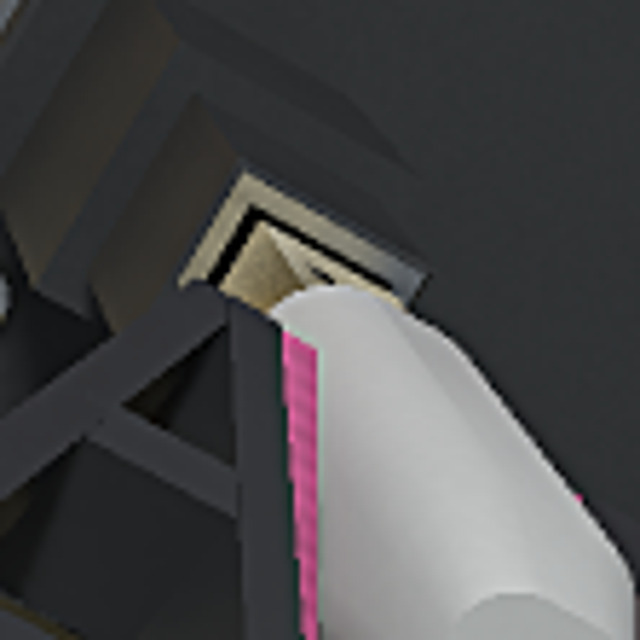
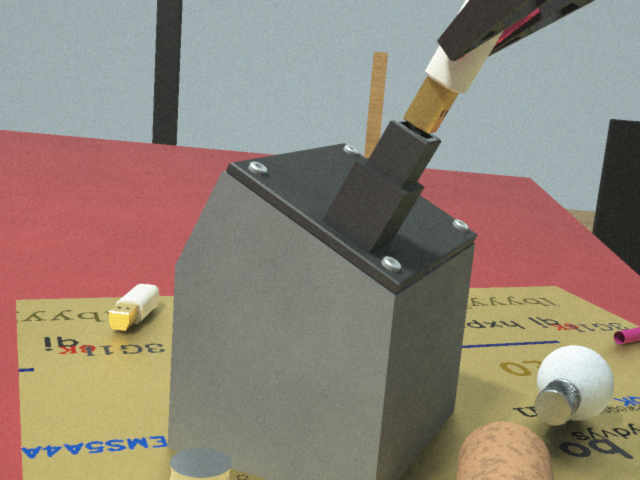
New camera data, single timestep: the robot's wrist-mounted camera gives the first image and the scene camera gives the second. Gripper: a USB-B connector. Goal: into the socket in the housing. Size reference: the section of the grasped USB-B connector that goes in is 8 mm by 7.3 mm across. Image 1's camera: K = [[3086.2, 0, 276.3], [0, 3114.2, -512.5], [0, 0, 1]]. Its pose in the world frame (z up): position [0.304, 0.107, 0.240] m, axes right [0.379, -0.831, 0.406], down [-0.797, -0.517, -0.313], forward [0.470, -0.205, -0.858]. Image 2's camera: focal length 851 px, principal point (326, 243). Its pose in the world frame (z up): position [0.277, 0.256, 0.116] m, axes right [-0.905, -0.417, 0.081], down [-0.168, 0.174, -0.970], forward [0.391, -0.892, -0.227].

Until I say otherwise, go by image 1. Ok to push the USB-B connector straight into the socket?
Yes. It's lined up and straight, so slide it straight in.
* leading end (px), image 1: (289, 323)
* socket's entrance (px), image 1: (281, 313)
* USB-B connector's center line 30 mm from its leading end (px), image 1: (446, 572)
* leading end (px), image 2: (419, 125)
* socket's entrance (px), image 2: (417, 130)
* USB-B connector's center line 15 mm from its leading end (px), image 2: (451, 71)
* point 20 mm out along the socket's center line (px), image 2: (459, 58)
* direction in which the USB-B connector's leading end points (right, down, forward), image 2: [-0.46, 0.80, 0.38]
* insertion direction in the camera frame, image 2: [-0.46, 0.80, 0.37]
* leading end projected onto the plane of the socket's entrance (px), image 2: (417, 130)
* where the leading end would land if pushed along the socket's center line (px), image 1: (283, 314)
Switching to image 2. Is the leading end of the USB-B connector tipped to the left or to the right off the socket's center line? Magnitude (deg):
0°
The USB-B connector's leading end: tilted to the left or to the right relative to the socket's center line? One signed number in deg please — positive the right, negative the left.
0
